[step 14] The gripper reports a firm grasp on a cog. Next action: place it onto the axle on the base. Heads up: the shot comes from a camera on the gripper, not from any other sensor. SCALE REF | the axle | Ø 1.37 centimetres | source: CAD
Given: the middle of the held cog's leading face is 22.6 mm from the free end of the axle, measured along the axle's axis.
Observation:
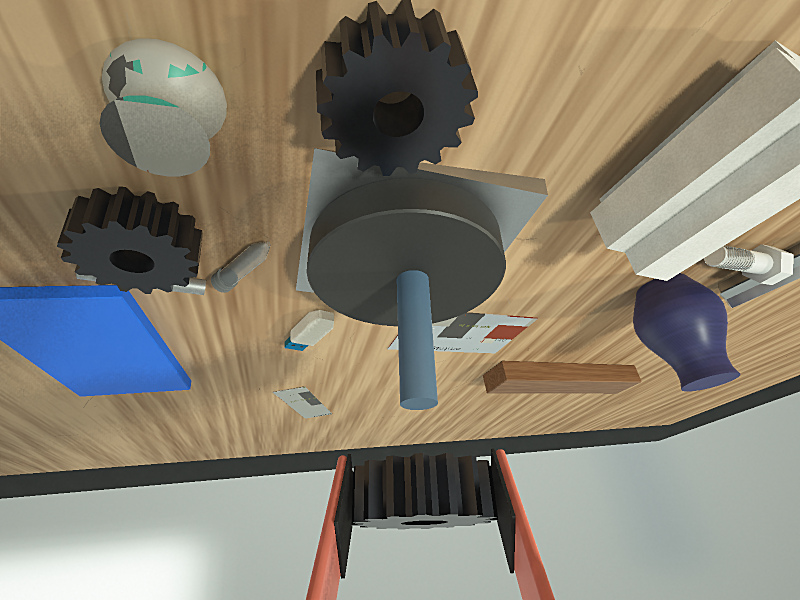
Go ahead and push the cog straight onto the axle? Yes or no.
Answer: No. Move the cog 2.1 mm away from the camera. Then push it straight on.

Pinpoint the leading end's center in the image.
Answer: (421, 469)

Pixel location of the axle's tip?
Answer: (418, 404)

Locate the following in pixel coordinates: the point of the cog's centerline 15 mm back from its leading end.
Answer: (424, 519)

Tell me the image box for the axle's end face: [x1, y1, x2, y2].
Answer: [400, 397, 437, 410]

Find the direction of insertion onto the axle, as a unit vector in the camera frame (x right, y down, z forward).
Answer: [-0.03, -0.85, 0.53]

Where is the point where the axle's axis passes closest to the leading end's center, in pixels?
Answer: (422, 470)

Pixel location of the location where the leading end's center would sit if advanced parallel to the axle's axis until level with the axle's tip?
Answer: (418, 402)

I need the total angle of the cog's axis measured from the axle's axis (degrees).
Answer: 0 degrees
